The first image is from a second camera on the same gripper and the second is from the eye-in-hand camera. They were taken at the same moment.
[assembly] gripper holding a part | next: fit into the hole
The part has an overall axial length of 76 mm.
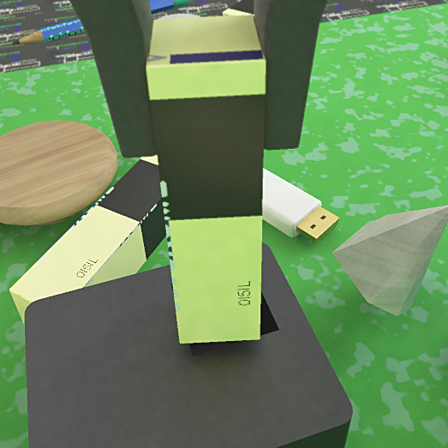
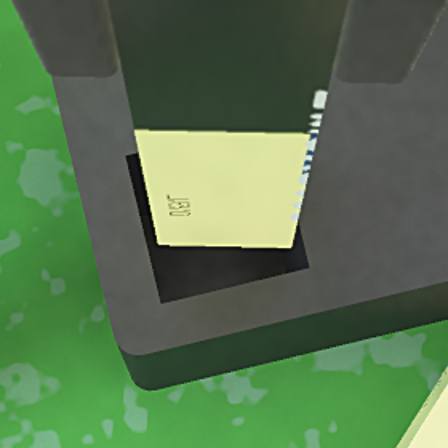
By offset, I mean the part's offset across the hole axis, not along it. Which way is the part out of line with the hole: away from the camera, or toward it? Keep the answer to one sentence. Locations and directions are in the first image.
It is out of line toward the camera.

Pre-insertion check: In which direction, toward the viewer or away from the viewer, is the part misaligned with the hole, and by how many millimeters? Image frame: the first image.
Toward the viewer, 3.4 mm

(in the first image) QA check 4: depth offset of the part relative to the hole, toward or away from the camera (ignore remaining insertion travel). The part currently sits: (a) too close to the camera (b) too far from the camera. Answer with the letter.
a

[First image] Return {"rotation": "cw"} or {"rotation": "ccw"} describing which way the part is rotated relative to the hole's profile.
{"rotation": "cw"}

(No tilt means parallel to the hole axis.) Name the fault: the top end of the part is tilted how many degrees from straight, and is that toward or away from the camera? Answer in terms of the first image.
2 degrees away from the camera

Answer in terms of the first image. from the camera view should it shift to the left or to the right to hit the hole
to the right
